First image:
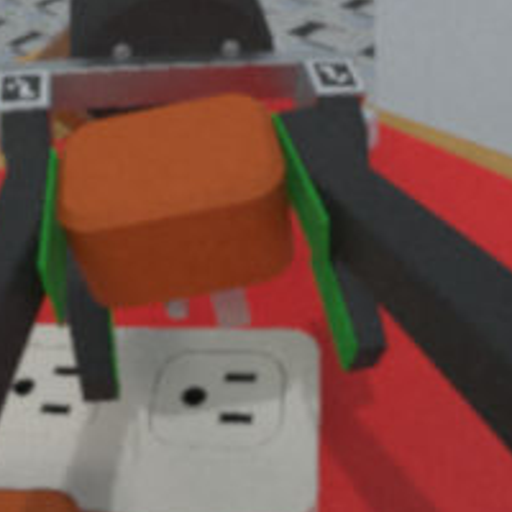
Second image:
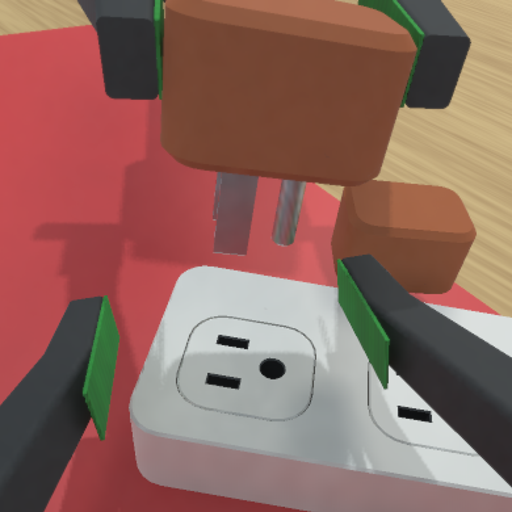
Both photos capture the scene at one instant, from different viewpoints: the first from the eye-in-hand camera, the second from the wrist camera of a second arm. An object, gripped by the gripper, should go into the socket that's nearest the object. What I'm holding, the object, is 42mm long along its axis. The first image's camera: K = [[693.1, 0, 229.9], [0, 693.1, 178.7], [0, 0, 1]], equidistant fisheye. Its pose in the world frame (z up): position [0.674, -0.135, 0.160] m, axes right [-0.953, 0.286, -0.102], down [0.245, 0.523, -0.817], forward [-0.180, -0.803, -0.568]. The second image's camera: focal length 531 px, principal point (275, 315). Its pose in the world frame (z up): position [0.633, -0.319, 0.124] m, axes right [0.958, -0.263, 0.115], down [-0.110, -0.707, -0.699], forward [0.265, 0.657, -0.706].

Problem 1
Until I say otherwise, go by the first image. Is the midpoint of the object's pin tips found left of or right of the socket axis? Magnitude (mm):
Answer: right, 1 mm
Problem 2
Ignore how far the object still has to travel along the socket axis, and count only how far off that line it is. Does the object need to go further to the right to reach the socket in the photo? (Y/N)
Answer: N
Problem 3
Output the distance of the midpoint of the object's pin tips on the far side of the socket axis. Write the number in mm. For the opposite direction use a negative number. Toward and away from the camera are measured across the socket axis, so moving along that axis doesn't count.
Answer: -4
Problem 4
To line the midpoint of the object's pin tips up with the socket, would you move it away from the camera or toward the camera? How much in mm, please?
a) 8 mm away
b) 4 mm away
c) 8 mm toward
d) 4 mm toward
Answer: b
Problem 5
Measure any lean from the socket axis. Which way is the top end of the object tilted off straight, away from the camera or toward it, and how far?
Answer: Toward the camera, 7 degrees
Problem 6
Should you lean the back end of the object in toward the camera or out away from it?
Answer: away
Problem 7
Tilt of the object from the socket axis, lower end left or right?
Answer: right
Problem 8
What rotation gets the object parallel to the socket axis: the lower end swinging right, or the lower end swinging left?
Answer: left
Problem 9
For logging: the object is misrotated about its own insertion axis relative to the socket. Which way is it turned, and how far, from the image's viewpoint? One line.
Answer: counterclockwise 12 degrees
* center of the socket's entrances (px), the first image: (217, 397)
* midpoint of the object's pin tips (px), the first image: (207, 305)
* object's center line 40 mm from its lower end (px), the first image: (165, 158)
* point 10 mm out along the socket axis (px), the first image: (212, 371)
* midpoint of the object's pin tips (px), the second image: (253, 238)
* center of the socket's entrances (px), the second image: (248, 364)
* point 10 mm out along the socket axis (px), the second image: (252, 337)
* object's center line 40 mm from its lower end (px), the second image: (289, 17)
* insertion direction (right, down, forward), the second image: [-0.11, 0.70, 0.71]
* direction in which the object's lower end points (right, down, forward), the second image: [-0.17, 0.78, 0.61]
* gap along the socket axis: 36 mm
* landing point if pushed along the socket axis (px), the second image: (241, 353)
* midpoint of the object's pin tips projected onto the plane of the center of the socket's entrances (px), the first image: (225, 407)
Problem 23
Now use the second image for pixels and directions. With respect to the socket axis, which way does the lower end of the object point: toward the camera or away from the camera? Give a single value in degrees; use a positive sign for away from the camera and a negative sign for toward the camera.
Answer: -7
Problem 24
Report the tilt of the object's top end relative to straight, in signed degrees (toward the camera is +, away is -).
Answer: -7°
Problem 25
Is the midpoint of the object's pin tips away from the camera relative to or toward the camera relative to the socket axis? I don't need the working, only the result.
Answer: away
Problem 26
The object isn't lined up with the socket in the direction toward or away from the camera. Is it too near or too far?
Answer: Too far
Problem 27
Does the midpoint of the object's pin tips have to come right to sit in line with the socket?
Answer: yes
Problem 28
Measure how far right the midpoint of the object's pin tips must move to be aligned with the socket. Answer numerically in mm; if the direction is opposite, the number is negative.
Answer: 2
